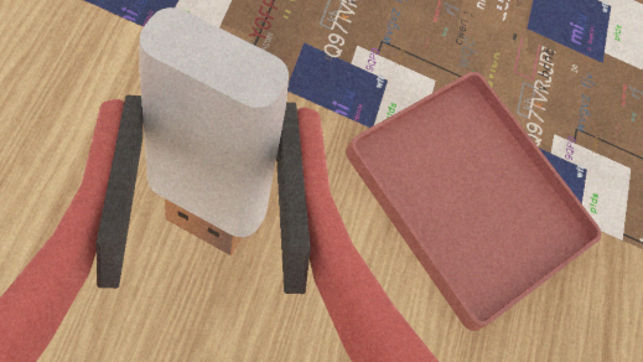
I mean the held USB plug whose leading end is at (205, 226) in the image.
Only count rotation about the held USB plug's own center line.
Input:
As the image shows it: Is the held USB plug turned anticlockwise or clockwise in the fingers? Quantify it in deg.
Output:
clockwise, 28°
